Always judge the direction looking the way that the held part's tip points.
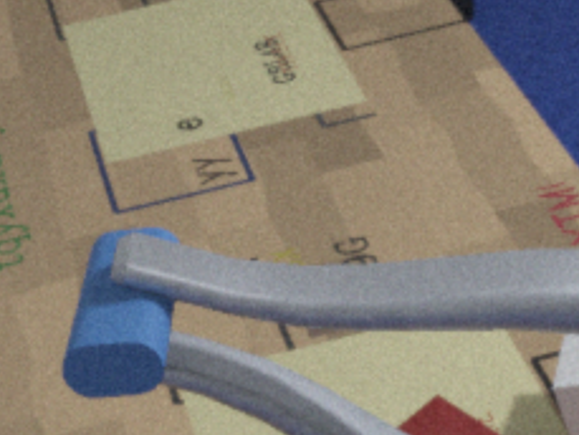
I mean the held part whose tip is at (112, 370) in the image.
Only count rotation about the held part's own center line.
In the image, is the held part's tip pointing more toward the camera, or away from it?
Toward

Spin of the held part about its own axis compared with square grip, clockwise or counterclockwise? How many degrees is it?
23 degrees clockwise
